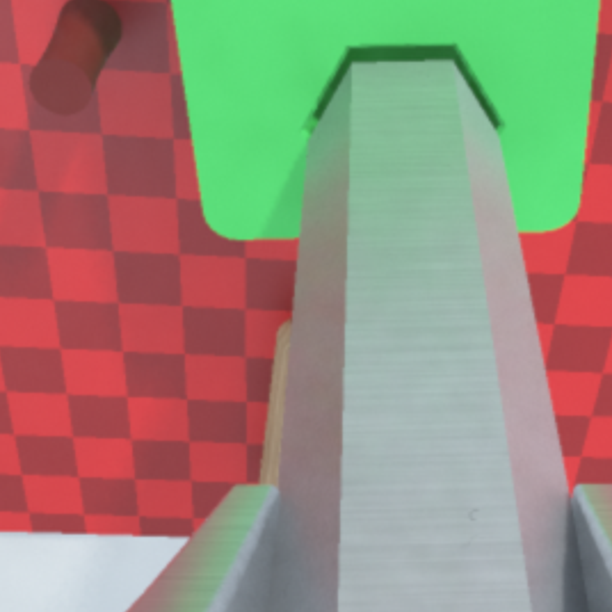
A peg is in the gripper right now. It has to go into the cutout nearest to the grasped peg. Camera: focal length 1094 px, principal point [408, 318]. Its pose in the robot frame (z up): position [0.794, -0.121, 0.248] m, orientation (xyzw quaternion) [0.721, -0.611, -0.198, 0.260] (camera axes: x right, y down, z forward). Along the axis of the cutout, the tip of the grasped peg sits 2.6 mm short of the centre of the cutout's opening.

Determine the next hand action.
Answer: It's lined up and straight, so slide it straight in.
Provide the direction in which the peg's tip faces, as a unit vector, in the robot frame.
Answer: [0.00, 0.00, -1.00]
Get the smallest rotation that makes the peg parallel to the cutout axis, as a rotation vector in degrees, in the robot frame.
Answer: [0, 0, 0]
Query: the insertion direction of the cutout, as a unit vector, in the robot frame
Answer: [0.00, 0.00, -1.00]
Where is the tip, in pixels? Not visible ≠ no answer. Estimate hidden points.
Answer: [403, 136]
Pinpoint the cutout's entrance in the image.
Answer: [402, 128]
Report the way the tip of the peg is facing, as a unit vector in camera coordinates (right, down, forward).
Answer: [-0.03, -0.61, 0.79]
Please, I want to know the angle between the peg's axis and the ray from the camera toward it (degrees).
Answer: 28
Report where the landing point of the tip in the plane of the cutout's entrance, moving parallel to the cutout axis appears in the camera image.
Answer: [403, 130]
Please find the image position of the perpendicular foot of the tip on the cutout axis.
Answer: [403, 134]
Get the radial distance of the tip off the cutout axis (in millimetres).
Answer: 0
